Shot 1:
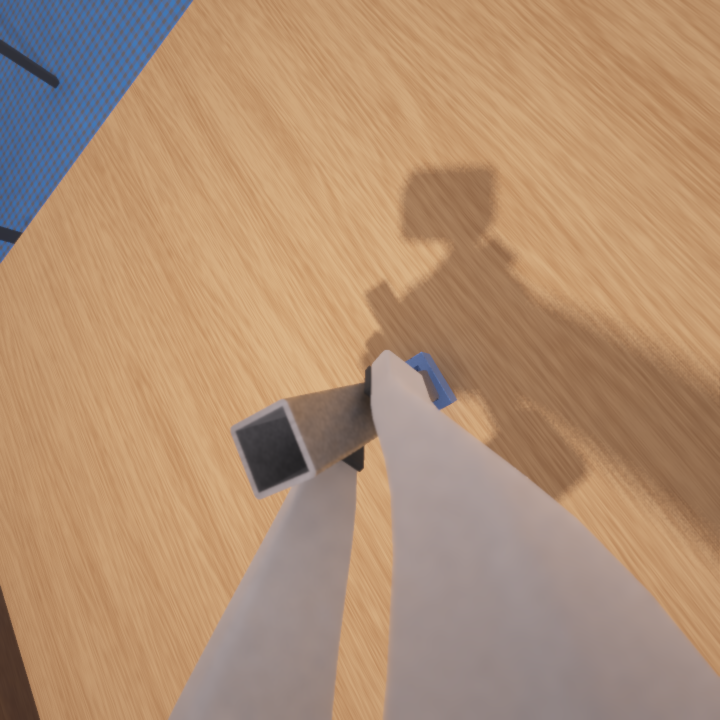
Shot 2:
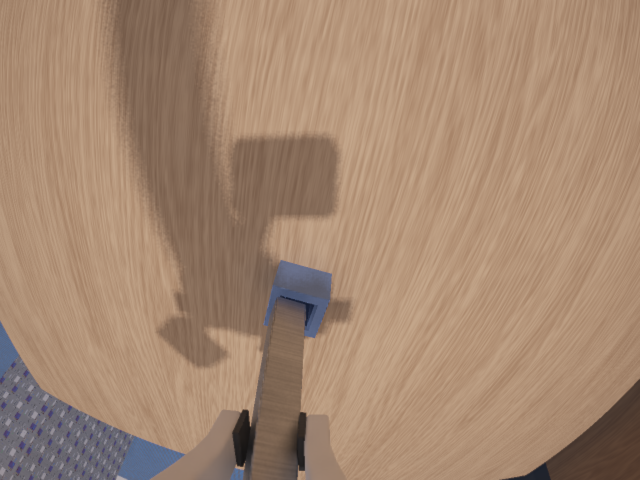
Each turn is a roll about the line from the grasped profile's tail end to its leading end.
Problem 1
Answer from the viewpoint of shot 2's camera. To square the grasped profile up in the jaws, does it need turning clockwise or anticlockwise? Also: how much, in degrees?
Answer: Anticlockwise, 20°
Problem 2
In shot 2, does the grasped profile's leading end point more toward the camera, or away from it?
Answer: Away
